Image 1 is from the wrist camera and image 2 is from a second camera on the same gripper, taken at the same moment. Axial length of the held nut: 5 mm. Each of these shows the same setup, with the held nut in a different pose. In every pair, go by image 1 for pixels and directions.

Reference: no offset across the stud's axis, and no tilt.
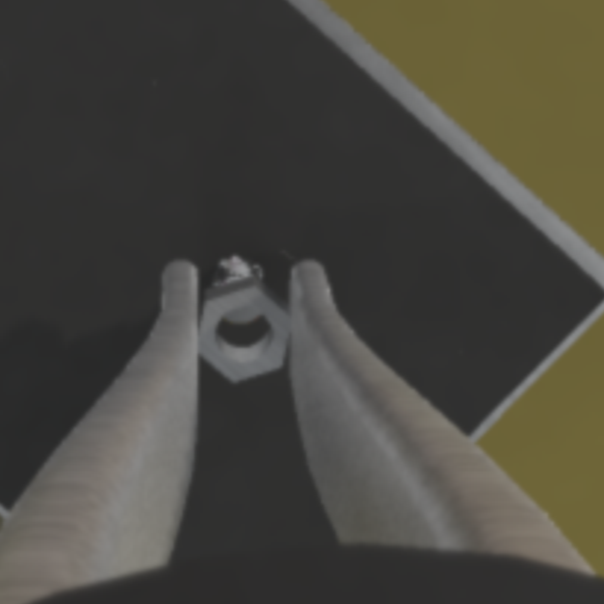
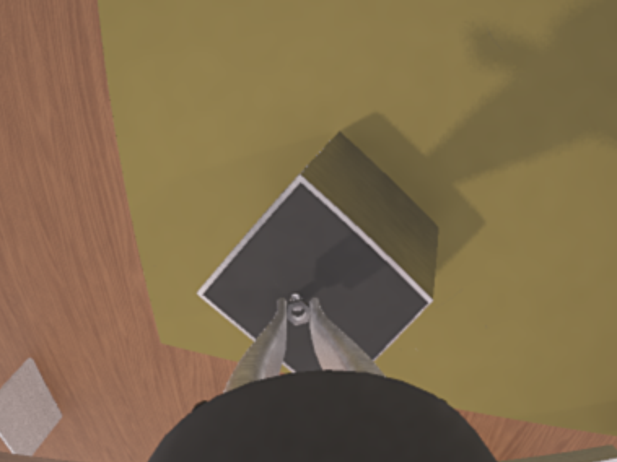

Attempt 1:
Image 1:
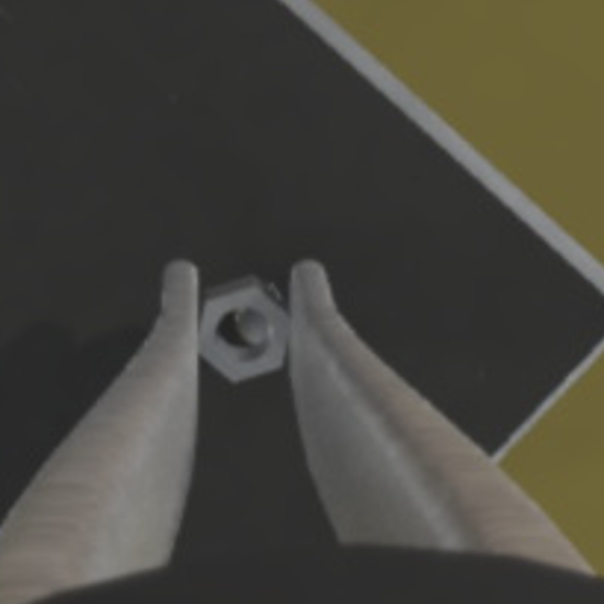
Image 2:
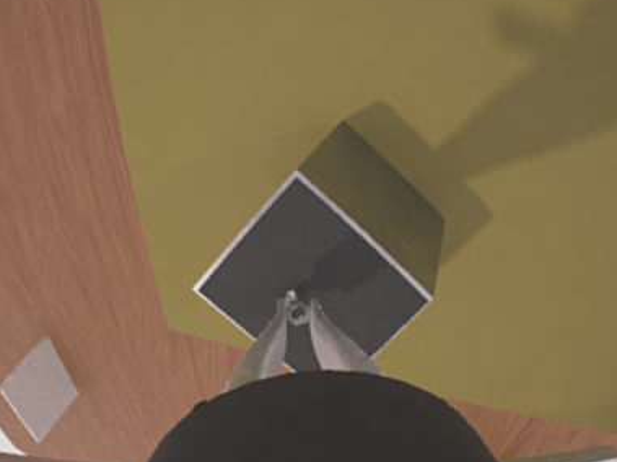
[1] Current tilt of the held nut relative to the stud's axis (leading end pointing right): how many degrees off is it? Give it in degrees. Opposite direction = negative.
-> 2
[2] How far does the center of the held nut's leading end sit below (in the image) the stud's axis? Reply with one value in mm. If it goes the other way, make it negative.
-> -1
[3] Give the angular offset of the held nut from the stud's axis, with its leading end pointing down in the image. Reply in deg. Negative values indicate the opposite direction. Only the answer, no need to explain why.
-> -3
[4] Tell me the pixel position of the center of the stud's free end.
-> (262, 321)
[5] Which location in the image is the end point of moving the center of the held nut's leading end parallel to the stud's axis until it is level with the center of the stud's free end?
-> (238, 310)
